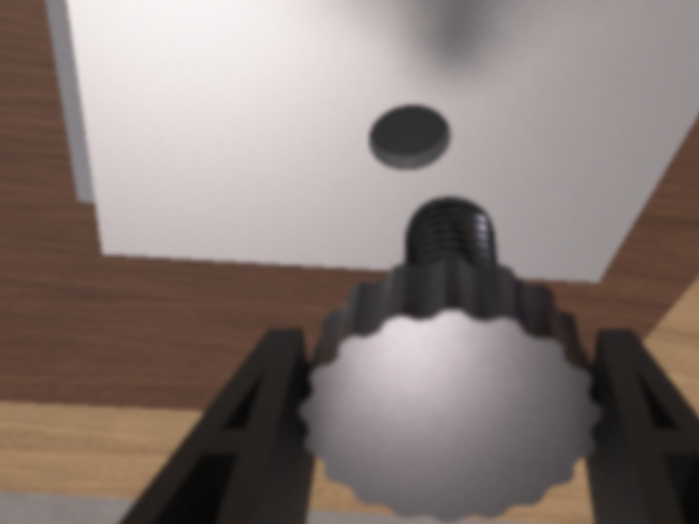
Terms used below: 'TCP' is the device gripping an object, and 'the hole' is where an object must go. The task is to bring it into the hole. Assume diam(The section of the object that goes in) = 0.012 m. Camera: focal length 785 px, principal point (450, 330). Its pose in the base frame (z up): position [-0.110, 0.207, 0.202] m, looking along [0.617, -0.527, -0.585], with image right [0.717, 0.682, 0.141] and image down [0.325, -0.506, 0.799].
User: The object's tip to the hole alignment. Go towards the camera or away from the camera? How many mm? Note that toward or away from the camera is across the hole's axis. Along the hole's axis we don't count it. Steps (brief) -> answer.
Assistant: Leading end at (450, 233), hole at (409, 138)
Gap along the axis ≈ 25.3 mm
Pushed straight in, it lands at (426, 110)
Its miss has a component of 24.8 px towards the camera
Scale that way ≈ 5.27 px/mm
Offset = 24.8 / 5.27 = 4.7 mm
So: away, 4.7 mm

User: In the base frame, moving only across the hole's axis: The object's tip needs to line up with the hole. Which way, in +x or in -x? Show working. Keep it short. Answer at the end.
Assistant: Move right ≈ -3.2 mm, along [0.64, 0.77, 0.00]
Move away from the camera ≈ 4.7 mm, along [0.77, -0.64, 0.00]
x: -3.2 × 0.64 + 4.7 × 0.77 = 1.6 mm
So: +x

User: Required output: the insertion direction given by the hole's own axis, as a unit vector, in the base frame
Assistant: [0.00, 0.00, -1.00]

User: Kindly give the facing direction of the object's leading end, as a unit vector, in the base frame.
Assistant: [0.27, -0.09, -0.96]

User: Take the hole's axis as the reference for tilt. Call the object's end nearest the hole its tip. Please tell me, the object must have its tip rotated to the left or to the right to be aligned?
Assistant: To the left.

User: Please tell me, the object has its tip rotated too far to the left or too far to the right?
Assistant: Too far to the right.

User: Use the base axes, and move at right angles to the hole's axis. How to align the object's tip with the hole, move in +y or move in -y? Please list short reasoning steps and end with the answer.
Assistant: Move right ≈ -3.2 mm, along [0.64, 0.77, 0.00]
Move away from the camera ≈ 4.7 mm, along [0.77, -0.64, 0.00]
y: -3.2 × 0.77 + 4.7 × -0.64 = -5.5 mm
So: -y

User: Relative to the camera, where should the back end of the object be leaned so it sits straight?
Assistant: Away from the camera

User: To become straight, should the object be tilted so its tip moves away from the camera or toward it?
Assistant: It should be tilted so its tip moves toward the camera.

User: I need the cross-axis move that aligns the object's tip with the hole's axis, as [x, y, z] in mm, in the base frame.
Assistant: [1.5, -5.5, 0.0]
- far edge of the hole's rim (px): (415, 169)
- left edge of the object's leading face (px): (407, 238)
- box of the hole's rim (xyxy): [368, 104, 451, 170]
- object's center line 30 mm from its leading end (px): (450, 393)
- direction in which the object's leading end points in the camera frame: [0.00, -0.63, 0.77]
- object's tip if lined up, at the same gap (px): (430, 261)
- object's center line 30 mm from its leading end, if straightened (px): (489, 435)
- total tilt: 17°
